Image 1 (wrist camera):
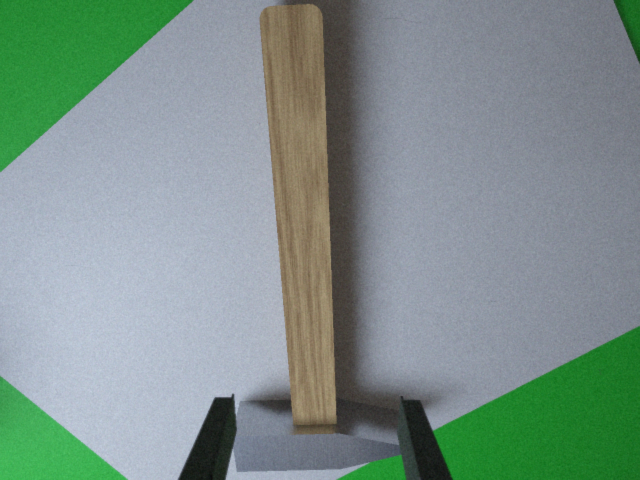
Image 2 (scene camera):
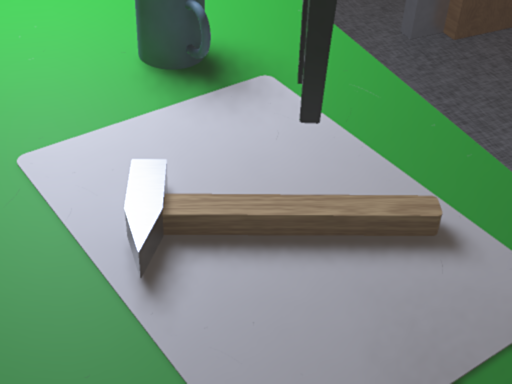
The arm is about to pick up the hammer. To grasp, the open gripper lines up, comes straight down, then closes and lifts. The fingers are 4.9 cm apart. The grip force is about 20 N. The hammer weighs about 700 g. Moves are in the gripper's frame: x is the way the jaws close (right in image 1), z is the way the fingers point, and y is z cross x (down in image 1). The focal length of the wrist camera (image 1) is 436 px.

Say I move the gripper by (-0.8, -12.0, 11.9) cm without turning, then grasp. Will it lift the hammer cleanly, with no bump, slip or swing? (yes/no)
no

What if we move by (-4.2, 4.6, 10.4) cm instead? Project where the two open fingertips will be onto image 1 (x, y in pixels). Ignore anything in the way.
(199, 336) and (286, 337)

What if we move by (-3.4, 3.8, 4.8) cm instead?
(183, 395) and (296, 396)

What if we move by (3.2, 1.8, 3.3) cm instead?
(337, 385) and (464, 387)
